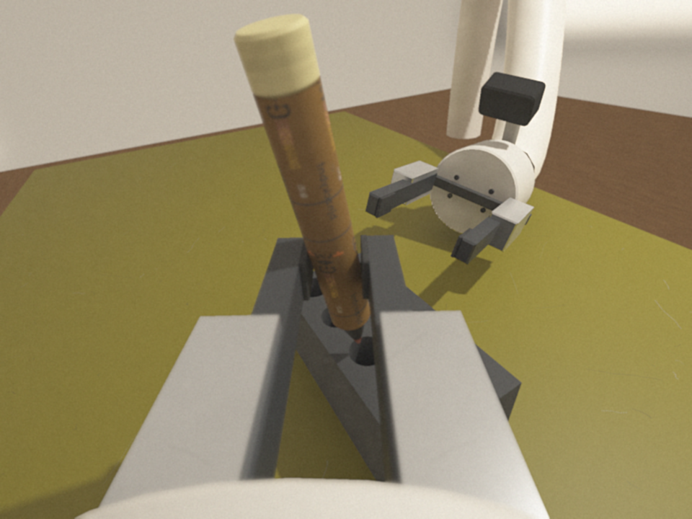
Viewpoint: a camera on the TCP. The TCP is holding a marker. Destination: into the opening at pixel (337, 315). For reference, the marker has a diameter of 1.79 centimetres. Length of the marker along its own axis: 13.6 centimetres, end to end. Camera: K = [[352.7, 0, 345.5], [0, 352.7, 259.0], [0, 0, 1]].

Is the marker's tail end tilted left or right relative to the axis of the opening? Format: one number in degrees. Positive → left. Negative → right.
+7
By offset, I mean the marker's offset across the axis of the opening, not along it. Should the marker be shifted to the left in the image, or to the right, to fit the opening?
It should be shifted to the left.
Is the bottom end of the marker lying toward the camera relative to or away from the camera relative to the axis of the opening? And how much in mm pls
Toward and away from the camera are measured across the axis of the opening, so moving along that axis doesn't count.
toward, 28.2 mm
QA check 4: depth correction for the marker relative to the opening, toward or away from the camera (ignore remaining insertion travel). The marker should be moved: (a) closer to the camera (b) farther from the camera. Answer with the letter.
b
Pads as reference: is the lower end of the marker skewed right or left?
right
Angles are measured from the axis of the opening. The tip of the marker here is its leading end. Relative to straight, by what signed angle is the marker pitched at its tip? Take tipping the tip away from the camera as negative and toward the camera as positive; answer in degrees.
-9°
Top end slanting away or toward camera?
toward
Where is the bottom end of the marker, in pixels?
[358, 341]
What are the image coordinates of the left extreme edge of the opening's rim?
[321, 317]
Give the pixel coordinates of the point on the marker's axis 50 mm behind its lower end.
[339, 274]
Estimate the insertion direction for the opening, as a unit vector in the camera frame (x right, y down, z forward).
[0.07, 0.82, 0.57]
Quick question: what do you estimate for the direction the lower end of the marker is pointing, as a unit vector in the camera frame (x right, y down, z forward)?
[0.18, 0.70, 0.69]
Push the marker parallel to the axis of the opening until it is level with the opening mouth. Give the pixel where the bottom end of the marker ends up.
[359, 352]
